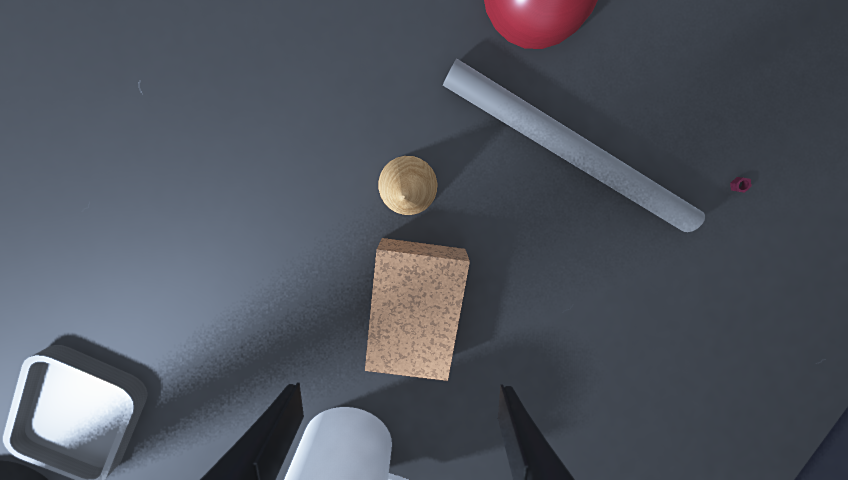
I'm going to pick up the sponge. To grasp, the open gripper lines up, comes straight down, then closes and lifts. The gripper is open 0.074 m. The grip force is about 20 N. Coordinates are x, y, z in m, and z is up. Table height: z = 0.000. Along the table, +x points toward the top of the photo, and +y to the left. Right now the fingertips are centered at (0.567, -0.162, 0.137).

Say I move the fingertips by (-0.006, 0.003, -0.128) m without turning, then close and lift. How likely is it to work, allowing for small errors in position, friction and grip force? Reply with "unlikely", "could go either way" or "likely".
unlikely
